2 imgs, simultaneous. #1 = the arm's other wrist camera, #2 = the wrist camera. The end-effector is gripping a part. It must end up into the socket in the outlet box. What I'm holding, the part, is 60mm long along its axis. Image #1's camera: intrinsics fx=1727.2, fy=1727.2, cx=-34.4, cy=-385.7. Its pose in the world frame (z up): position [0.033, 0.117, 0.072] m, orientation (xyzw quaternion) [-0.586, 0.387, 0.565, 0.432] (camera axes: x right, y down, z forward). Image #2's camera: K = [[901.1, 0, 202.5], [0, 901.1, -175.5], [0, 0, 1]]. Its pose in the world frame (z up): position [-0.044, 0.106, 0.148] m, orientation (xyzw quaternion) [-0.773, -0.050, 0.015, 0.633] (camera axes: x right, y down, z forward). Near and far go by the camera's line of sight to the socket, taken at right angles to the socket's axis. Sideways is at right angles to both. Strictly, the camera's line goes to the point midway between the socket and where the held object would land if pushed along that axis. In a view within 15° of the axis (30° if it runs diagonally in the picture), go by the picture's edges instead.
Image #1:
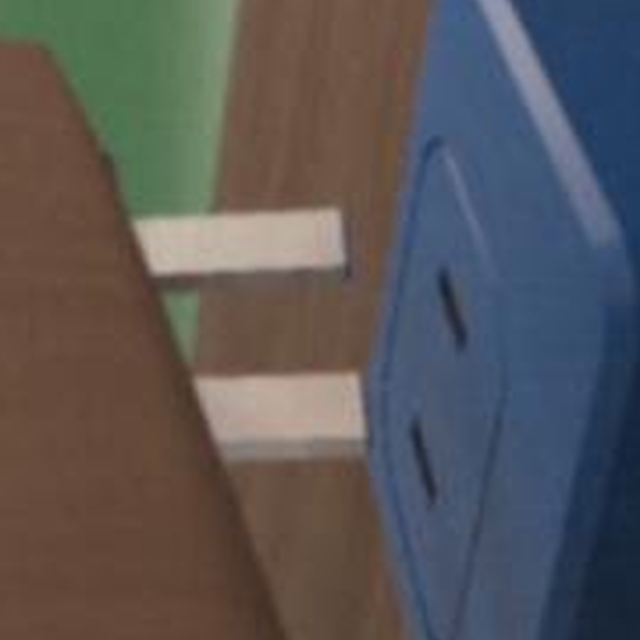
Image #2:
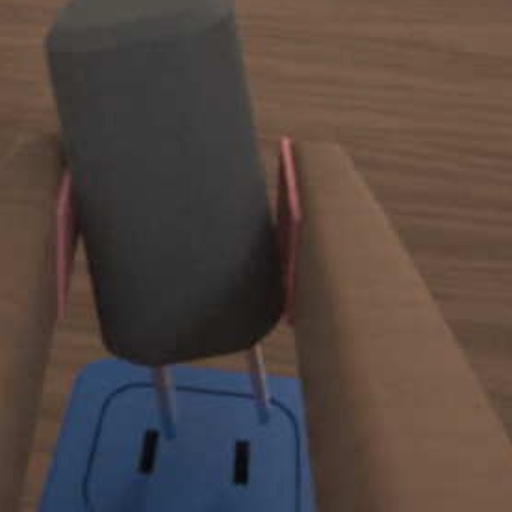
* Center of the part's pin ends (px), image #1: (359, 331)
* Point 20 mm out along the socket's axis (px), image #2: (200, 329)
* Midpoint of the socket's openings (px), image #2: (195, 456)
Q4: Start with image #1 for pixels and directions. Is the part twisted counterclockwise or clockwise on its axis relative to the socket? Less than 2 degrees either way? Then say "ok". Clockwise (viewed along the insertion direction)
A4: Counterclockwise
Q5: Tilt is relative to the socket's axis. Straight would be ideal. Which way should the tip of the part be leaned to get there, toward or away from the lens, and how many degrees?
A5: Away from the lens, 13°
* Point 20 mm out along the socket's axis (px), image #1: (136, 364)
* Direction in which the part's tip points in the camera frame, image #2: [0.18, 0.98, 0.08]
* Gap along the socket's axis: 5.3 mm
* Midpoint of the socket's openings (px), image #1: (437, 386)
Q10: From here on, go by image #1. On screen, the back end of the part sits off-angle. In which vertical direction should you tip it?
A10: Up
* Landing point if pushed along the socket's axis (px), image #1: (438, 337)
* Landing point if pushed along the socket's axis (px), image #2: (216, 449)
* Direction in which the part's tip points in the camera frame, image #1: [0.98, -0.11, -0.18]
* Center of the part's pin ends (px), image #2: (217, 417)
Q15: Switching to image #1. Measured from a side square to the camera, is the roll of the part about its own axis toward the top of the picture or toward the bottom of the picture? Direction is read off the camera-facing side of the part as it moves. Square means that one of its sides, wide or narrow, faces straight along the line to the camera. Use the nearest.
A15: Down
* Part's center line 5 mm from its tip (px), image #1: (283, 334)
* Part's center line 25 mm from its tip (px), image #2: (185, 243)
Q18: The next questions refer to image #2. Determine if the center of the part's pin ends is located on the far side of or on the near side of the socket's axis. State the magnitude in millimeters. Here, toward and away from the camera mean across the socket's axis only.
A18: 1.3 mm to the far side
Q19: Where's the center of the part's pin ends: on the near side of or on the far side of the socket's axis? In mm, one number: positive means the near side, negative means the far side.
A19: -1.3
